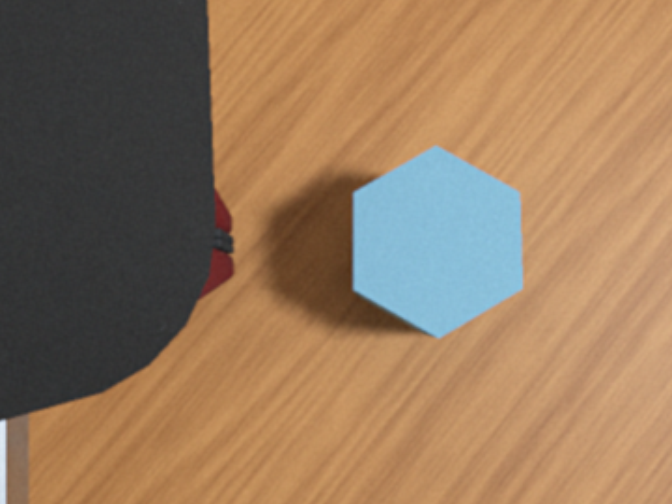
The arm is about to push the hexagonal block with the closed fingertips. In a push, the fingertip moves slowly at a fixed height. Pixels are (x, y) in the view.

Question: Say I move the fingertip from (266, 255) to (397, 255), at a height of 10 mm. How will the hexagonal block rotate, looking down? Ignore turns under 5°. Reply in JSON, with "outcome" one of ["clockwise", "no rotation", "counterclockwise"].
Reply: {"outcome": "no rotation"}
